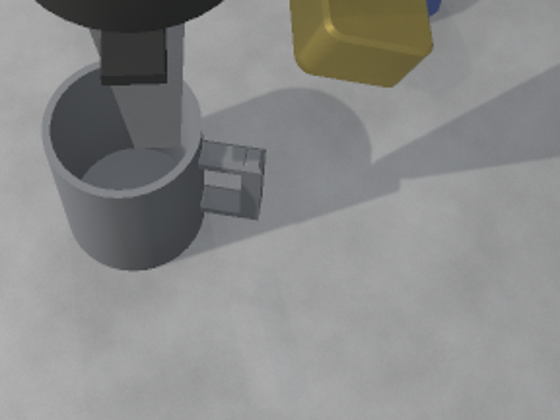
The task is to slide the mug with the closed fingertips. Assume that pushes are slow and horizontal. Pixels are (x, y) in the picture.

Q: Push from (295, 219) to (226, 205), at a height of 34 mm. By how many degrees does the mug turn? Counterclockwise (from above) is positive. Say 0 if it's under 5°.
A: 0
